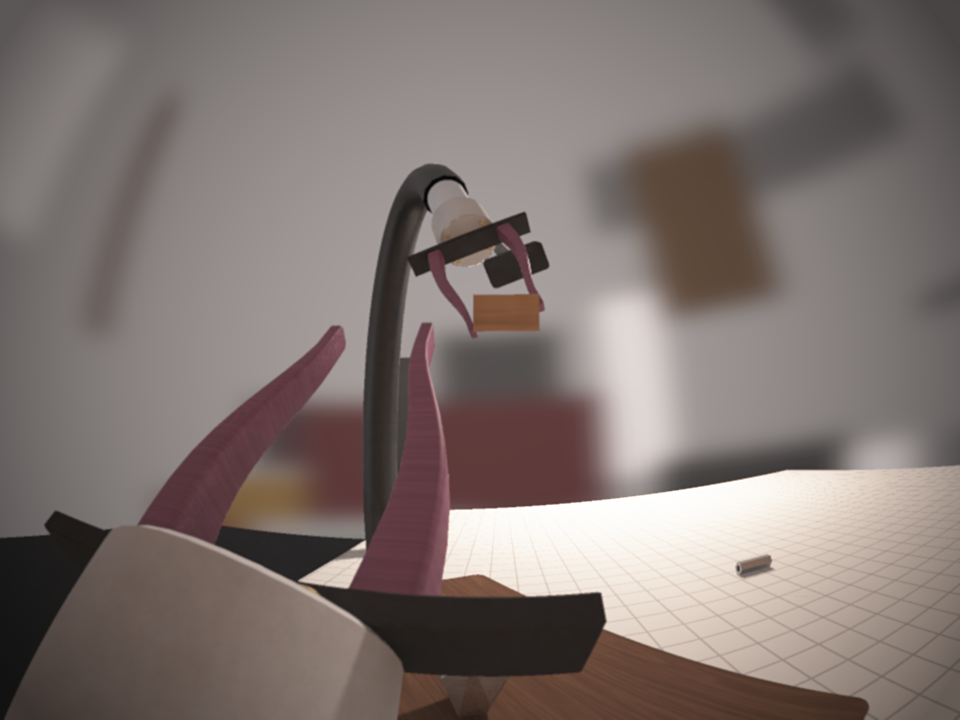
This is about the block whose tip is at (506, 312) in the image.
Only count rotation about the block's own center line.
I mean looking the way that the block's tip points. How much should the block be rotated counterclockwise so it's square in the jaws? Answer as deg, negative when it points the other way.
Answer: -21

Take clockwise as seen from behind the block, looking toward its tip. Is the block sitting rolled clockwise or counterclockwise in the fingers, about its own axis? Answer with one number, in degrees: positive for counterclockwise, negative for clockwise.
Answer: 21

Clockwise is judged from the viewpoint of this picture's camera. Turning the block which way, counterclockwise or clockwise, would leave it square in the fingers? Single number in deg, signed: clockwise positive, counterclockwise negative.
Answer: -21
